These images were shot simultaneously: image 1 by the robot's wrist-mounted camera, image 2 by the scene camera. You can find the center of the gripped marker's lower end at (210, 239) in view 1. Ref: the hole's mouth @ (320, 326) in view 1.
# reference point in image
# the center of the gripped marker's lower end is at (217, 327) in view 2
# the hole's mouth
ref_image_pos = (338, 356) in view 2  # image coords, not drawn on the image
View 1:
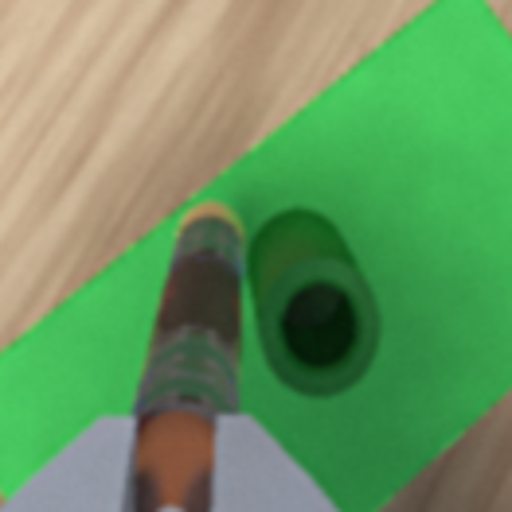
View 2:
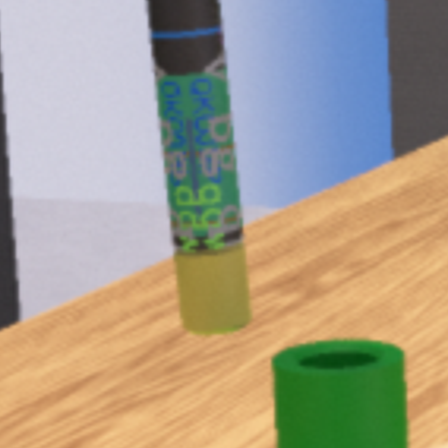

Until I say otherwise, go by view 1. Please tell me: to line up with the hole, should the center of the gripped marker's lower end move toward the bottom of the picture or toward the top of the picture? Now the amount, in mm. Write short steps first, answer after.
Leading end at (210, 239), hole at (320, 326)
Gap along the axis ≈ 2.3 mm
Pushed straight in, it lands at (210, 236)
Its miss has a component of 91.9 px toward the top of the picture
Scale that way ≈ 6.66 px/mm
Offset = 91.9 / 6.66 = 13.8 mm
Final answer: down, 13.8 mm
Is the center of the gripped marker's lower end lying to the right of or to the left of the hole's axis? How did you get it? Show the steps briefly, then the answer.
Leading end at (210, 239), hole at (320, 326)
Gap along the axis ≈ 2.3 mm
Pushed straight in, it lands at (210, 236)
Its miss has a component of 110.2 px to the left
Scale that way ≈ 5.88 px/mm
Offset = 110.2 / 5.88 = 18.7 mm
Final answer: left
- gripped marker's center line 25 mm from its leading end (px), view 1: (206, 269)
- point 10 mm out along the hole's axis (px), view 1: (325, 341)
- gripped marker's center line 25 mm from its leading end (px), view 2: (201, 175)
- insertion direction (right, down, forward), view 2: [0.04, 0.98, 0.17]
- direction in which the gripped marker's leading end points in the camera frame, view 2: [0.08, 0.98, 0.17]
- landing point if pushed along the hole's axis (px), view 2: (218, 341)
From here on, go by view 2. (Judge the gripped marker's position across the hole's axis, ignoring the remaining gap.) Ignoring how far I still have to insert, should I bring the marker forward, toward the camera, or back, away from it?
I should bring it forward.
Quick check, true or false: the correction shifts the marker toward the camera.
True
